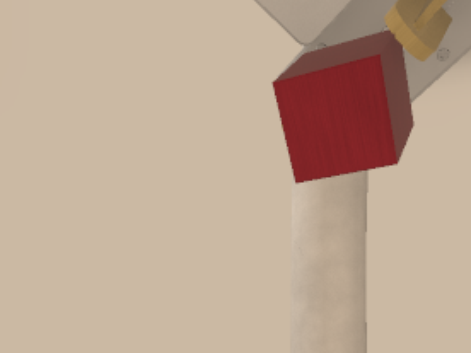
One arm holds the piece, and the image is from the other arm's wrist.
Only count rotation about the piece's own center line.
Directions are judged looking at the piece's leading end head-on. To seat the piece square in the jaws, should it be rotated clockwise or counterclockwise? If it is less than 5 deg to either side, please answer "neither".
counterclockwise
